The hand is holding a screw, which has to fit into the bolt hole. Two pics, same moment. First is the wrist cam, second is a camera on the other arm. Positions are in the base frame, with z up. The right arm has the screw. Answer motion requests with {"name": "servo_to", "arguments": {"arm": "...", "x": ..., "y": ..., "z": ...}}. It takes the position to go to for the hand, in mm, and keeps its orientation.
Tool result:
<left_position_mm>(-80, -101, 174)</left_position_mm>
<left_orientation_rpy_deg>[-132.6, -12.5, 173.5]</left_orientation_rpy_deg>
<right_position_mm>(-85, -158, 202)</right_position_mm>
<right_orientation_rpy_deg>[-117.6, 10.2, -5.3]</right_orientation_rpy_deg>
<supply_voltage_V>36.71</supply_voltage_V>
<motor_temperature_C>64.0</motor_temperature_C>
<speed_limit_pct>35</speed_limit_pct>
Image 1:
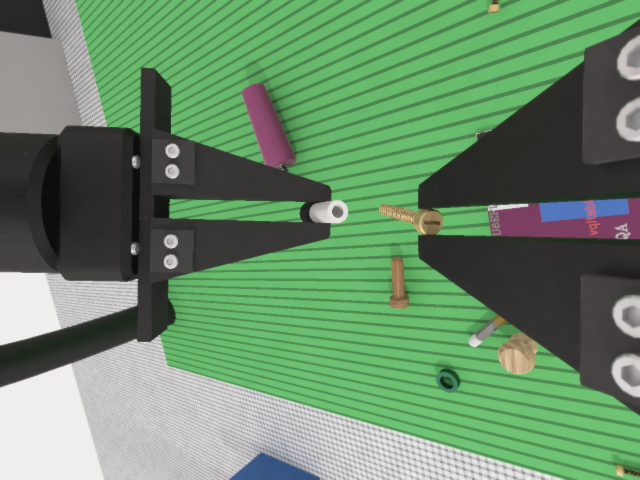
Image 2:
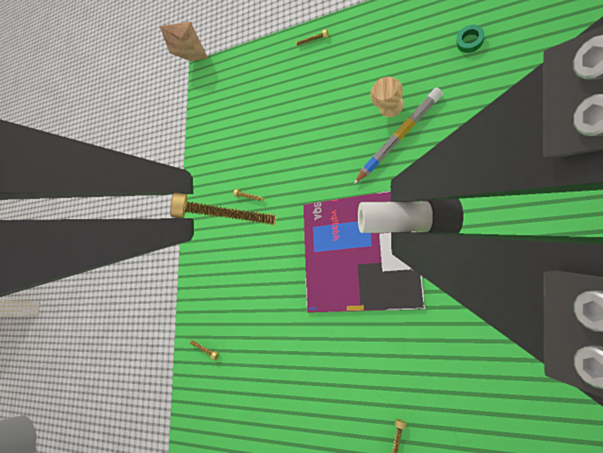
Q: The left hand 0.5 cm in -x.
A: {"name": "servo_to", "arguments": {"arm": "left", "x": -85, "y": -101, "z": 174}}
